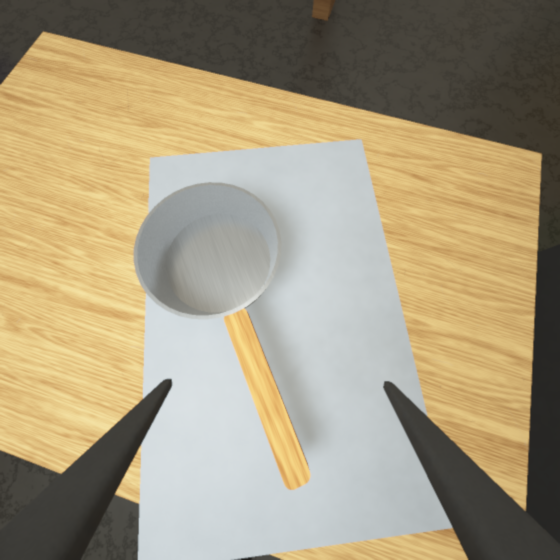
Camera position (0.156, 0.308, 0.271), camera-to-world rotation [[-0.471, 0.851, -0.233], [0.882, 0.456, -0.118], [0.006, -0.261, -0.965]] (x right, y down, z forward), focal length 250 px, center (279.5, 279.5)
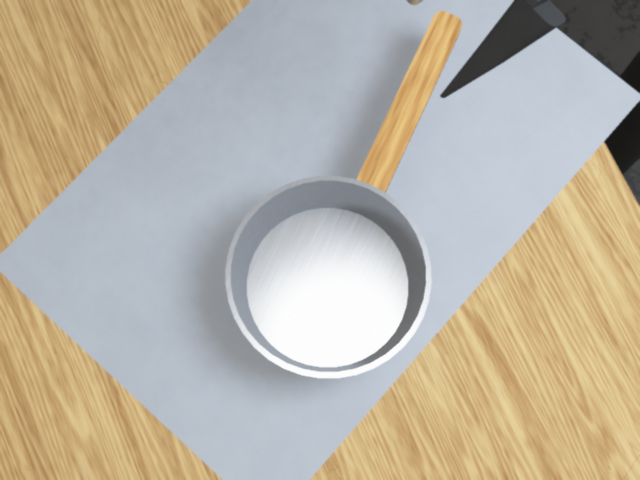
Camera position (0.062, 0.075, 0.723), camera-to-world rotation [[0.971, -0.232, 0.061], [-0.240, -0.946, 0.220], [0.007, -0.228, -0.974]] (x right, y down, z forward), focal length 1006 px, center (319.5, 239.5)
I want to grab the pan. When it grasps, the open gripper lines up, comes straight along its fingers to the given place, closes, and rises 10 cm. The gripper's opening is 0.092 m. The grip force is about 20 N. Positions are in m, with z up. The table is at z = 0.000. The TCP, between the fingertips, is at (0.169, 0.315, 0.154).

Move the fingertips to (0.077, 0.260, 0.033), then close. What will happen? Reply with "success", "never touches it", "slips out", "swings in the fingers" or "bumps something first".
swings in the fingers
